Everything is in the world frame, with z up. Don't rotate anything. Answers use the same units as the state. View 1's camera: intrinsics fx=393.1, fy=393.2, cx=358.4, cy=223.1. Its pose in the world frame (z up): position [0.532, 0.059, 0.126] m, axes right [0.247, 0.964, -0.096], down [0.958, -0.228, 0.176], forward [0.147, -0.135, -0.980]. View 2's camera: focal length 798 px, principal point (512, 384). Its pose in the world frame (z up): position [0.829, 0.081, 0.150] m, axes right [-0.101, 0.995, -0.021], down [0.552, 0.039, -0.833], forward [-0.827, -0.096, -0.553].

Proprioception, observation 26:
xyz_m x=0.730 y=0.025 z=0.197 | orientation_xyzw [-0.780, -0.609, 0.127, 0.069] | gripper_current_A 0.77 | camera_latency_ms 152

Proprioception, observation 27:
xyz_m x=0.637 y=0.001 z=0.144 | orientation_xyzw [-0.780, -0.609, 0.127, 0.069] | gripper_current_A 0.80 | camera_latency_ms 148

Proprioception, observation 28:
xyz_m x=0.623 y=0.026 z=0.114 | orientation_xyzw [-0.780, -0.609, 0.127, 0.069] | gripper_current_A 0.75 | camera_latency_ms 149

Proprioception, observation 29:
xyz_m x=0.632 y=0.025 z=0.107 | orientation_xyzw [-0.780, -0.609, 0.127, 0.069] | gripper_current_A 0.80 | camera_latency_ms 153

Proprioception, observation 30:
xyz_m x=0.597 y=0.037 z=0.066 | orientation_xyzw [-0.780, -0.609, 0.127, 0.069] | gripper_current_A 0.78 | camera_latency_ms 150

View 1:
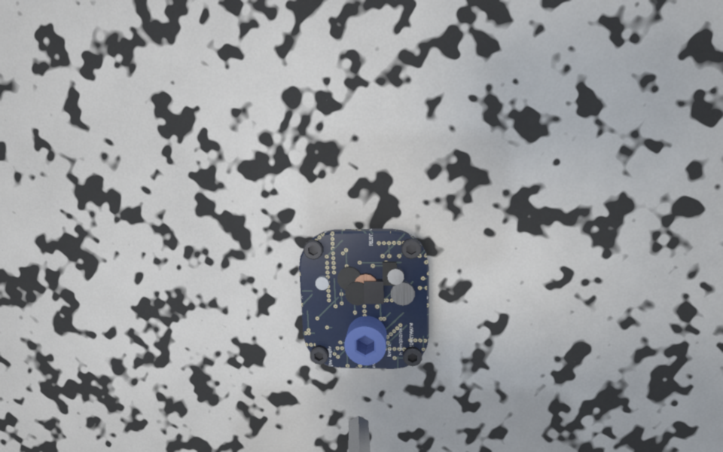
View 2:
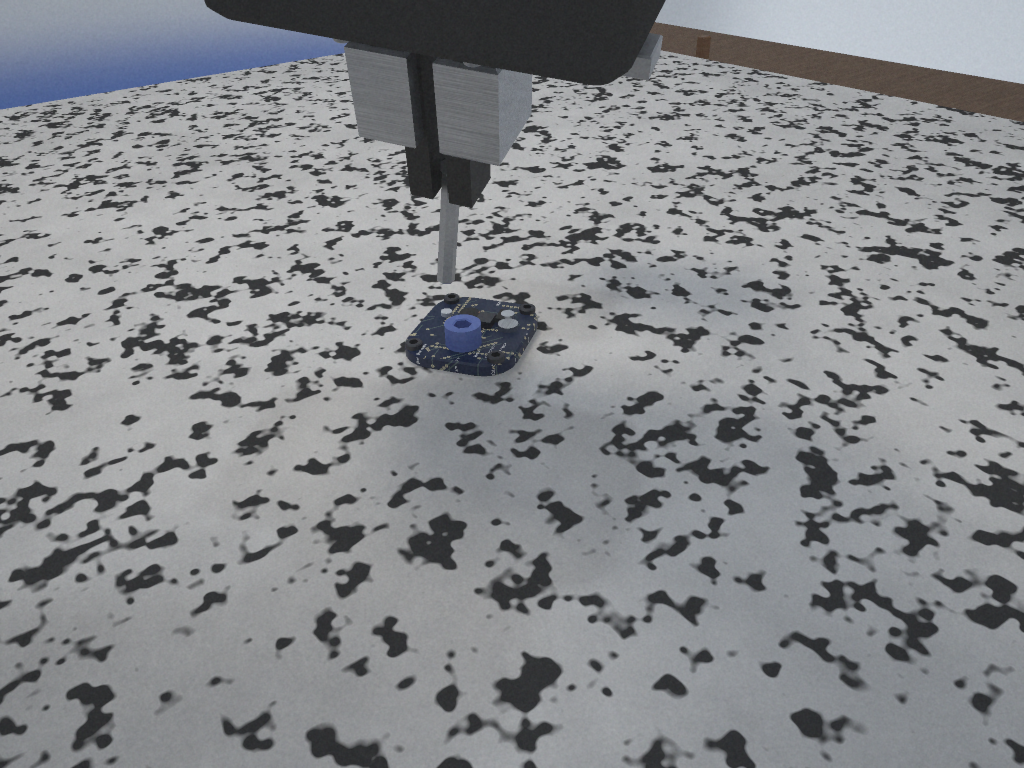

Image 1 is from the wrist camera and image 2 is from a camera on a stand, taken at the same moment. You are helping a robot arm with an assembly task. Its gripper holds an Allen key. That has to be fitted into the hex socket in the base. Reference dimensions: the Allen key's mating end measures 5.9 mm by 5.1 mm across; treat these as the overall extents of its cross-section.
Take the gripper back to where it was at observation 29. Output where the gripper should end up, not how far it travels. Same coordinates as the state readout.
x=0.632 y=0.025 z=0.107

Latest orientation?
[-0.780, -0.609, 0.127, 0.069]
